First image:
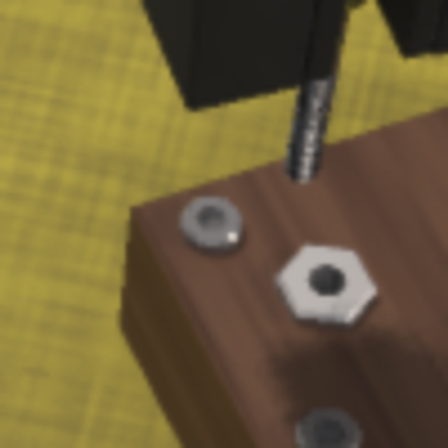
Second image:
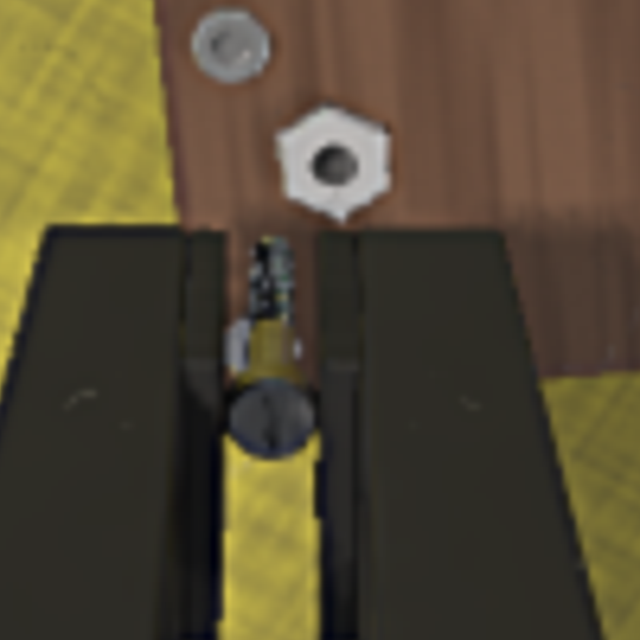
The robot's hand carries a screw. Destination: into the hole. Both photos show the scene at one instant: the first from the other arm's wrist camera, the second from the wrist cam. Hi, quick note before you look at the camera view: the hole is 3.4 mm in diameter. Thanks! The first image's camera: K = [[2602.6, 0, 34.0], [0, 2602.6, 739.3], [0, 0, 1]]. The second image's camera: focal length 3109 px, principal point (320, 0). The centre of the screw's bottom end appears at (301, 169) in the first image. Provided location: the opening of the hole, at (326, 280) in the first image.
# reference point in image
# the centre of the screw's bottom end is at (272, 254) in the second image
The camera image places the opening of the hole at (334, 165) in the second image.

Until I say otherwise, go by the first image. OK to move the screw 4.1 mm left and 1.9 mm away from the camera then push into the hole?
Not yet. That move goes the wrong way. Shift the screw 4.1 mm right and 1.9 mm away from the camera. Then push it straight in.
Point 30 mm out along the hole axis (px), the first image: (376, 51)
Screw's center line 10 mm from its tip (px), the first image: (316, 89)
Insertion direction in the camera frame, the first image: [-0.03, 0.44, 0.90]
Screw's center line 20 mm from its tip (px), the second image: (271, 387)
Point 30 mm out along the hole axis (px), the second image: (341, 346)
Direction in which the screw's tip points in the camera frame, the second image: [-0.01, -0.34, 0.94]
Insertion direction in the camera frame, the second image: [-0.01, -0.34, 0.94]
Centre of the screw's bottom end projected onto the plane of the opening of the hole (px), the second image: (273, 161)
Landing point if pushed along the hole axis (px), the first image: (278, 289)
